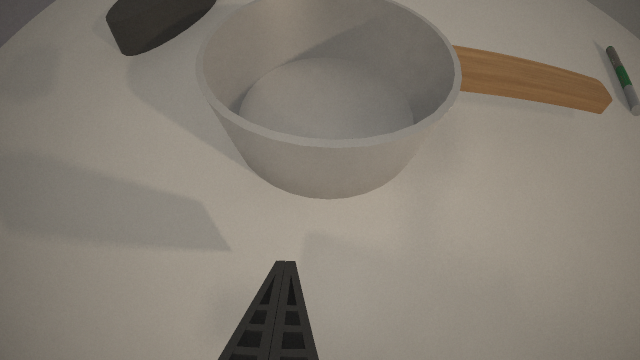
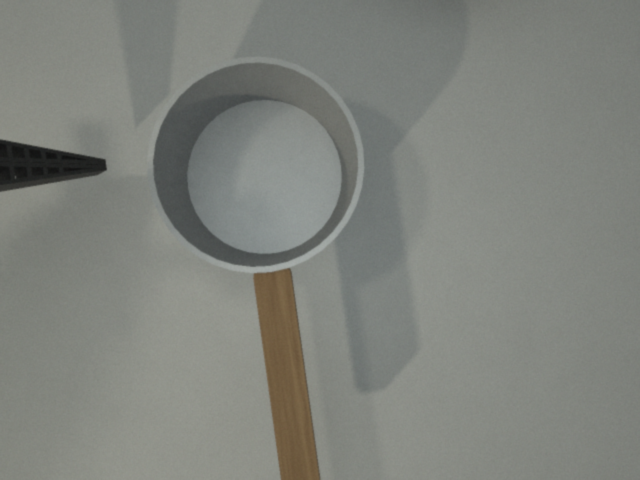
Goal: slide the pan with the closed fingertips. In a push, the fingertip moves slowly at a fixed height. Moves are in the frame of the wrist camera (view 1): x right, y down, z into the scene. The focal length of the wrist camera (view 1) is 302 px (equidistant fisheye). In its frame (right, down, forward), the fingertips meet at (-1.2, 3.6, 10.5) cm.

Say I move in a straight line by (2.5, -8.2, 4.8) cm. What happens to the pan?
It slides along with almost no turn.

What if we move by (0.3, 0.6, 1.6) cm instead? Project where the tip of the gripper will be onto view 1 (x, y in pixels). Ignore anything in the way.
(297, 279)

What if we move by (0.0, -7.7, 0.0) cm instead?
(287, 69)

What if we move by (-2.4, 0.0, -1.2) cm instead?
(213, 286)

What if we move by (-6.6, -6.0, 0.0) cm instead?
(128, 122)
